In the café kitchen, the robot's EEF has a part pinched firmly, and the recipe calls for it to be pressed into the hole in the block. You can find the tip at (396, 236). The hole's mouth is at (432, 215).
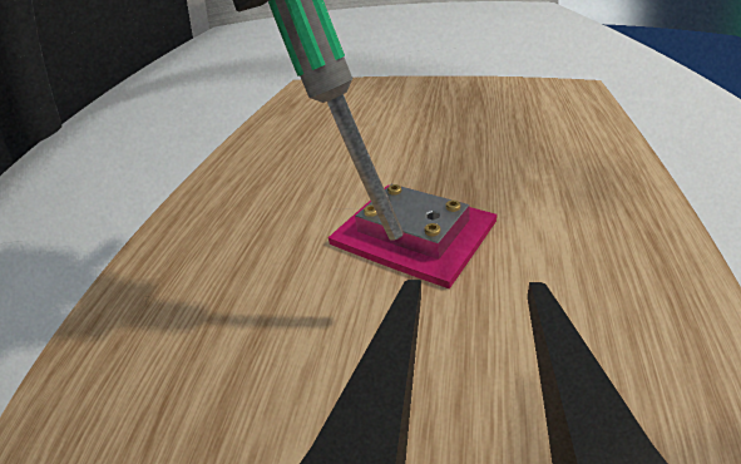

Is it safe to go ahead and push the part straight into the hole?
No. Swing the part's upper end 17° to the right and 11° toward the viewer, pivoting on its tip. Shift the part 14 mm to the right and 41 mm away from the viewer. Then slide it straight in.
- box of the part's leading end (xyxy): [390, 232, 403, 240]
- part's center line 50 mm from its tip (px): (333, 94)
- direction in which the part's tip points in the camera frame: [0.33, 0.87, 0.36]

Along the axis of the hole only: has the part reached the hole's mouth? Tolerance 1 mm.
no
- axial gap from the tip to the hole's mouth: 22 mm
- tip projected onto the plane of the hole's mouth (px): (402, 284)
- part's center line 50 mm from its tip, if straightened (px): (381, 89)
